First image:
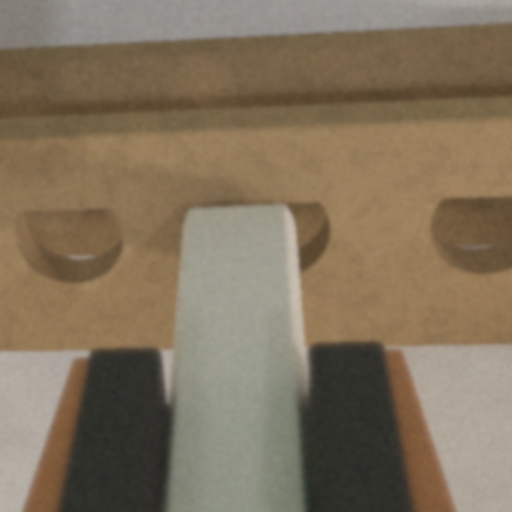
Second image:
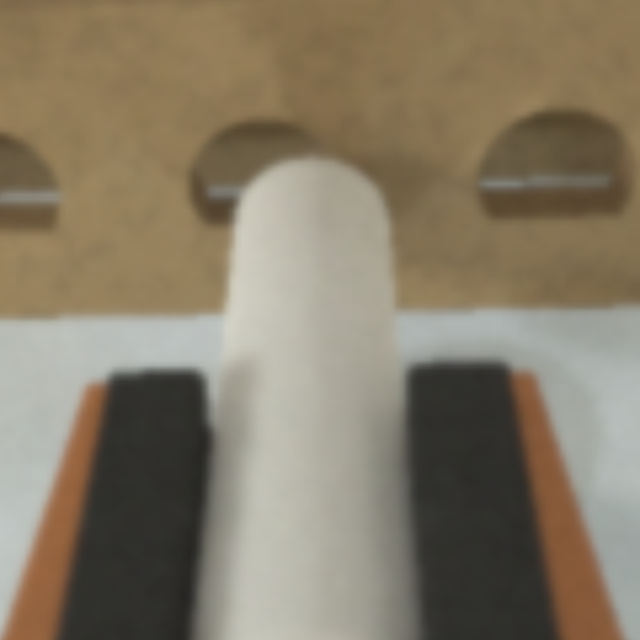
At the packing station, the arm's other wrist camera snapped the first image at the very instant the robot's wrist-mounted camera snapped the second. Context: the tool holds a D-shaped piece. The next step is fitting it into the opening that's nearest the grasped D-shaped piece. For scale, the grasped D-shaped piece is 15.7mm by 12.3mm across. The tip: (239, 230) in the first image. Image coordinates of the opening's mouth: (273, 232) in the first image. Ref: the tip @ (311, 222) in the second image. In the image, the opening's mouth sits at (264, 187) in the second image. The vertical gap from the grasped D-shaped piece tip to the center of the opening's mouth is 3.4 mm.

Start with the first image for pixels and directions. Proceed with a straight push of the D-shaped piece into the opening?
Not yet. Swing the D-shaped piece's tail end 2 degrees closer to the camera, pivoting on its tip. Shift the D-shaped piece 5 mm right and 2 mm farther from the camera. Then push it straight in.

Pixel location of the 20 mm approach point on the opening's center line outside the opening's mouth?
(277, 311)

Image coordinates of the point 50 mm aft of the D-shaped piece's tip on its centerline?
(237, 496)

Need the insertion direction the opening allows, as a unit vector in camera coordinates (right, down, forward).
[0.09, -0.51, 0.85]

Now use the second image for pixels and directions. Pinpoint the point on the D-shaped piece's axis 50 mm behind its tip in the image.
(308, 550)

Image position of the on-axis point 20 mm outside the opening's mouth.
(257, 293)

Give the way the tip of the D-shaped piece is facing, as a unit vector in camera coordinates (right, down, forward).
[0.10, -0.48, 0.87]

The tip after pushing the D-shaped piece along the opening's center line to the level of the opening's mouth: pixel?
(312, 205)

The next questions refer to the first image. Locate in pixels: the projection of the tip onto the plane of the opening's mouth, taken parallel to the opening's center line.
(239, 218)

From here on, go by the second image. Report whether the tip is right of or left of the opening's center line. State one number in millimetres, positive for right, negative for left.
5

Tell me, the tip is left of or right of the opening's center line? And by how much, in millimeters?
right, 5 mm
